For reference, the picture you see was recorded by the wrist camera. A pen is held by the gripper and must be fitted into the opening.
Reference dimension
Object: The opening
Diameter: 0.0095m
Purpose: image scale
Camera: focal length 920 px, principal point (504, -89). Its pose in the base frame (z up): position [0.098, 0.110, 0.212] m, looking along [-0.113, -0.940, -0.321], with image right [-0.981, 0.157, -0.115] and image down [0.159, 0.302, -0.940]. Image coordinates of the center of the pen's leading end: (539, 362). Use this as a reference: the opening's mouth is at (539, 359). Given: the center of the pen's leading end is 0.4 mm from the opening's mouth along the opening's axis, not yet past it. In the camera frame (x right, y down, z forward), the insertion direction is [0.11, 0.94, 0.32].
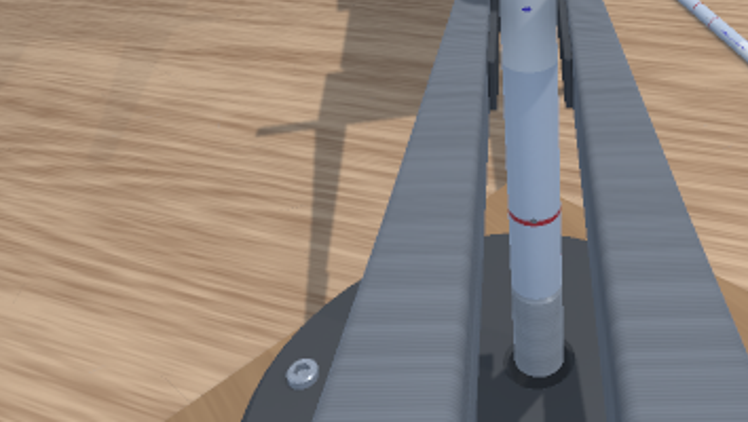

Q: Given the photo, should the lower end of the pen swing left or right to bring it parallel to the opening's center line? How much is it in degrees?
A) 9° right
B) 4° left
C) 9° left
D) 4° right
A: D

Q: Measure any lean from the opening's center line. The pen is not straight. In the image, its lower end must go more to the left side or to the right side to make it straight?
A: right

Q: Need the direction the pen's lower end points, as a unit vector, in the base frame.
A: [0.08, -0.02, -1.00]

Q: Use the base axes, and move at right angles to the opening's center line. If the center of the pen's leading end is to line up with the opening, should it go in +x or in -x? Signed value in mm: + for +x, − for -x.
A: 0

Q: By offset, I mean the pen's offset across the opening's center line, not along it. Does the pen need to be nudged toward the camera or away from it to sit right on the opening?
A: Away from it

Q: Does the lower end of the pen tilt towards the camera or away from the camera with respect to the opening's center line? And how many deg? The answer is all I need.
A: away, 1°

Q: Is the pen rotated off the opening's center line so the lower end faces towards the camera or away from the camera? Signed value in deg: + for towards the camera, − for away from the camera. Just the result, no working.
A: -1

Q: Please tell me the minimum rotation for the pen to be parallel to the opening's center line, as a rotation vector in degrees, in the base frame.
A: [1, 4, 0]

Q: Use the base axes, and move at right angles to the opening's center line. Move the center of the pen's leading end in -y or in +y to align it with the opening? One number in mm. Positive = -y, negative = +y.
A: 1
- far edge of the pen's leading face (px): (537, 348)
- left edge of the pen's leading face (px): (521, 363)
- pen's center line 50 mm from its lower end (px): (529, 57)
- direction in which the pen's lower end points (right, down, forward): [0.04, 0.94, 0.33]
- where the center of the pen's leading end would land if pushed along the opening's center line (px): (539, 364)
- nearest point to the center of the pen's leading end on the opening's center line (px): (538, 357)
